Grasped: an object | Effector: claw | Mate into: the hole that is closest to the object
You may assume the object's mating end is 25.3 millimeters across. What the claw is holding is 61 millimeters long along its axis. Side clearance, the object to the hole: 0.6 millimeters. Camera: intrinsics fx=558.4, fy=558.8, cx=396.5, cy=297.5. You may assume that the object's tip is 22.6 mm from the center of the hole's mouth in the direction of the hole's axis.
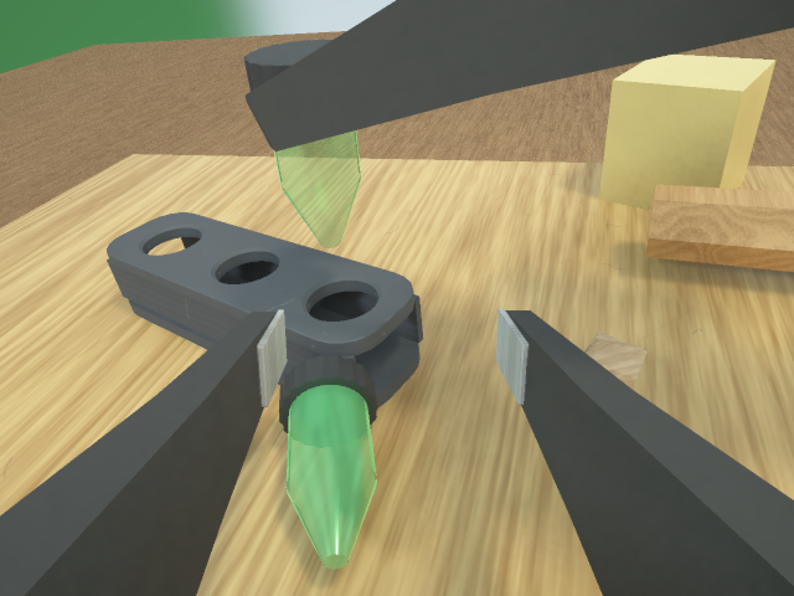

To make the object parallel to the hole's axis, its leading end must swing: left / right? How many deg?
Right, 2°

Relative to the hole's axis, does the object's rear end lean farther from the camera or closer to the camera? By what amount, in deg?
Closer, 1°

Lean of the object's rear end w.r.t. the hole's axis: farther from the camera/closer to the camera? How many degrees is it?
Closer, 1°

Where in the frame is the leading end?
(330, 243)

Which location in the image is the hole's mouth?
(341, 297)

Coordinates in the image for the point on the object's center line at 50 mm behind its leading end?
(307, 92)

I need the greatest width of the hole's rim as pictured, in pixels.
73 px

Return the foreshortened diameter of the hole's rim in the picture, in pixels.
40 px

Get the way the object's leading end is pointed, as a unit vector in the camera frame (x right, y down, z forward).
[0.07, 0.81, 0.58]

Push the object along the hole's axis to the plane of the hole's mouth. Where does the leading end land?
(341, 298)

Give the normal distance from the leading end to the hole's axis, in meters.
0.0005 m
